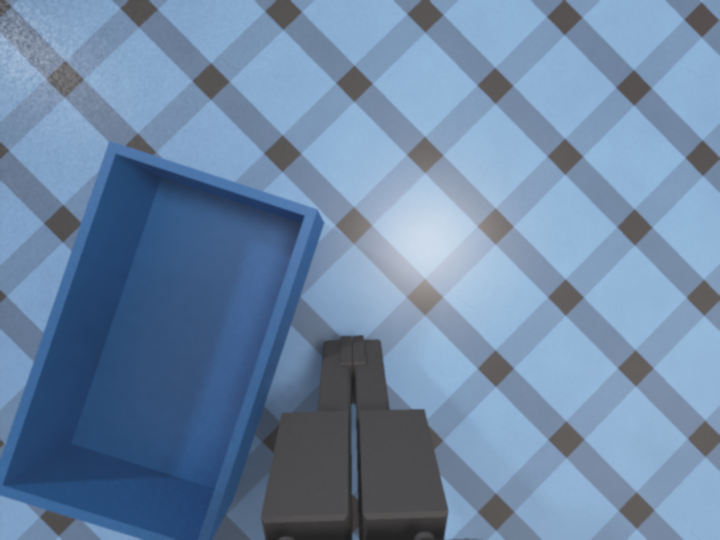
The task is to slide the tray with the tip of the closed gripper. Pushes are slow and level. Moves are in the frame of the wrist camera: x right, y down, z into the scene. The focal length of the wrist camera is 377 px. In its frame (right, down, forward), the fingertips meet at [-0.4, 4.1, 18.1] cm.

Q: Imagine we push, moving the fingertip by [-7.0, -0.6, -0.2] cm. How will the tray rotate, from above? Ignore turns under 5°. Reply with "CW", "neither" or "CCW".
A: neither

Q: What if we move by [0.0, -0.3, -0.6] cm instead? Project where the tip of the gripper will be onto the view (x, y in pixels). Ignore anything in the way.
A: [352, 350]

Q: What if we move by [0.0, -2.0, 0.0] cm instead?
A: [352, 314]
